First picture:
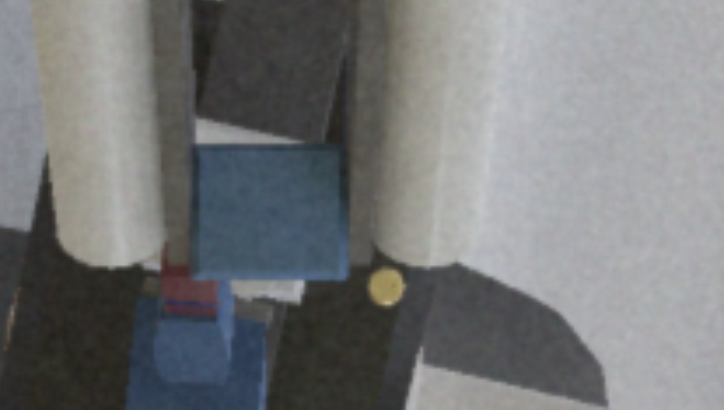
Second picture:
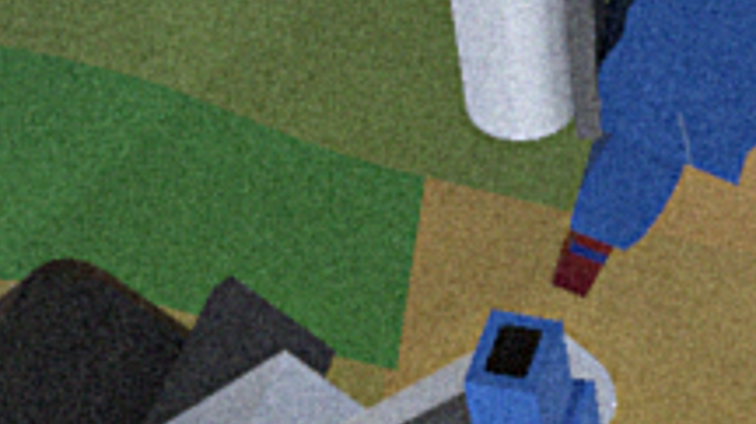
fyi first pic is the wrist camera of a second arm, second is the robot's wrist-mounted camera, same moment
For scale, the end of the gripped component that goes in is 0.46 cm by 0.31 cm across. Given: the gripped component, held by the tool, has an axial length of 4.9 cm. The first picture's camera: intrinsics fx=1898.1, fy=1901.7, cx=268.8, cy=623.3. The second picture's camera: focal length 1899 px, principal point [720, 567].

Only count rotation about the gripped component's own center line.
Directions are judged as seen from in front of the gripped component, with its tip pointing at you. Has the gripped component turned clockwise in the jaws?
No
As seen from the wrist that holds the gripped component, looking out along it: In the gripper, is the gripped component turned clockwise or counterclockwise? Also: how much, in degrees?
10° clockwise
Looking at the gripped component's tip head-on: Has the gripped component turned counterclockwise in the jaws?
Yes
